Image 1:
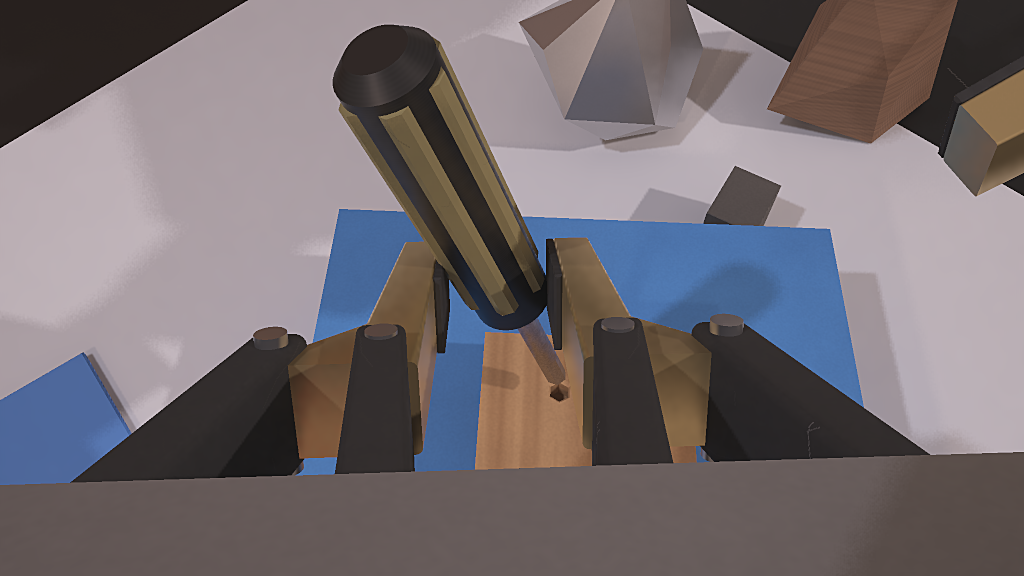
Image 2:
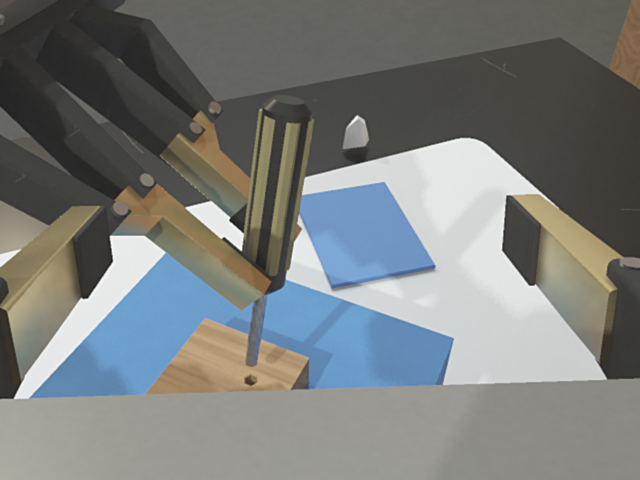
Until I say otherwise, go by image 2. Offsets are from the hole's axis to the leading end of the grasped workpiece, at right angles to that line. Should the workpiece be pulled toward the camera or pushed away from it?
pulled
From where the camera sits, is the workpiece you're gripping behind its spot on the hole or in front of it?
Behind
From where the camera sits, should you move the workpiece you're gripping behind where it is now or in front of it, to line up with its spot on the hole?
In front
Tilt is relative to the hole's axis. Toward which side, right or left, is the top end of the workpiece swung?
right
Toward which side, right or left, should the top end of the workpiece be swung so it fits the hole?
left
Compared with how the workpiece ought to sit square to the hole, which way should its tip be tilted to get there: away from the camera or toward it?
Away from the camera
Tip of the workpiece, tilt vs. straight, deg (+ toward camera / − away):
14°
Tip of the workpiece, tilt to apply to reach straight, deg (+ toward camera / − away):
-14°
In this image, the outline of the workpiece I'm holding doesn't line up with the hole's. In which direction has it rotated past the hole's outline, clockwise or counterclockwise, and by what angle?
Counterclockwise, 5°.
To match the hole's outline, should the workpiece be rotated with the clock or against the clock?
with
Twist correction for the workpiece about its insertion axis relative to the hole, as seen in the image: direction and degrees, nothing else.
clockwise 5°
